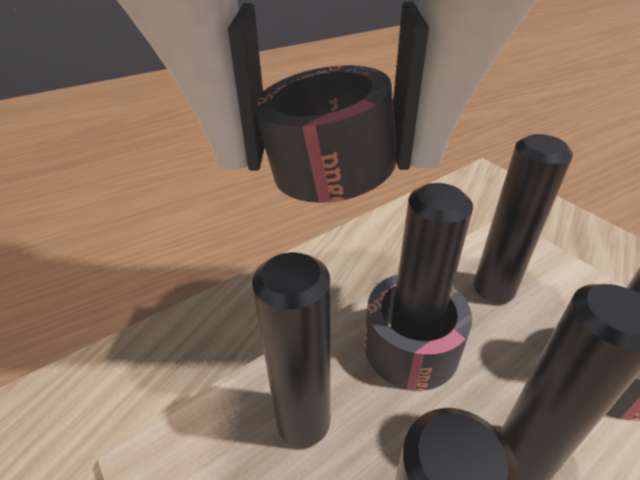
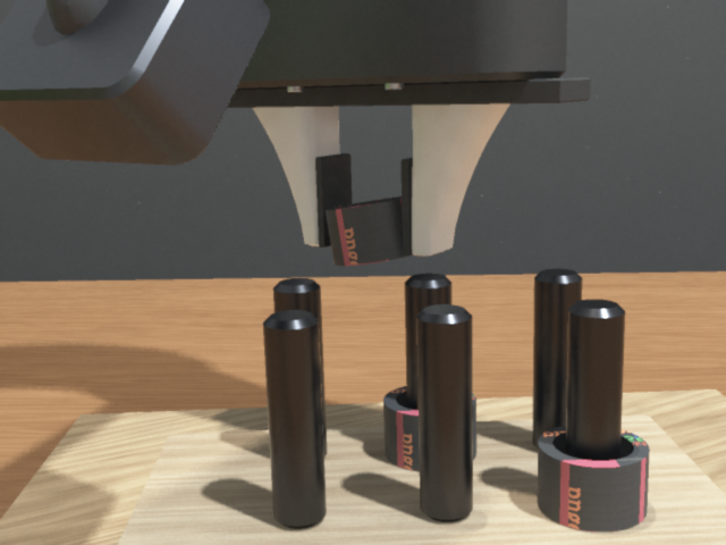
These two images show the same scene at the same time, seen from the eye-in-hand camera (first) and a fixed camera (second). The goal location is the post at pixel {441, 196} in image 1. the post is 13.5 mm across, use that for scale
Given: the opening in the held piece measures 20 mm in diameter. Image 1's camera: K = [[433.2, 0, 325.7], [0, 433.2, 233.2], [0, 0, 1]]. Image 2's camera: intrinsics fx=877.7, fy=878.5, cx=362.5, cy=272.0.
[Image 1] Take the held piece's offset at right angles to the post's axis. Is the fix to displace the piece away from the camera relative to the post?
No
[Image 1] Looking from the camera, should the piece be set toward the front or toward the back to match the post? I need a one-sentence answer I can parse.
It should be set toward the front.
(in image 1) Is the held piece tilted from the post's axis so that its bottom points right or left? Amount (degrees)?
9° right
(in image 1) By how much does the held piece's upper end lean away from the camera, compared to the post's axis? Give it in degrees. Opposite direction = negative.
-2
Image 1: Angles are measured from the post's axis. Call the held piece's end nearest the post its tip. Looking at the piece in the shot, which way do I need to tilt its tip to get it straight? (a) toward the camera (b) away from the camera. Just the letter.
a
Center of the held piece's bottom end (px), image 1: (334, 166)
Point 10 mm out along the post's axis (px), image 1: (450, 153)
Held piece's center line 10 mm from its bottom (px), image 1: (327, 124)
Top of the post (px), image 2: (427, 277)
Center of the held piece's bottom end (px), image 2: (378, 257)
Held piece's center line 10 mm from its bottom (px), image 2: (373, 225)
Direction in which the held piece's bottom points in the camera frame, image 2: [0.16, 0.98, 0.12]
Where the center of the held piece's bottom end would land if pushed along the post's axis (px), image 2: (378, 264)
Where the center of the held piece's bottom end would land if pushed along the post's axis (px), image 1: (334, 174)
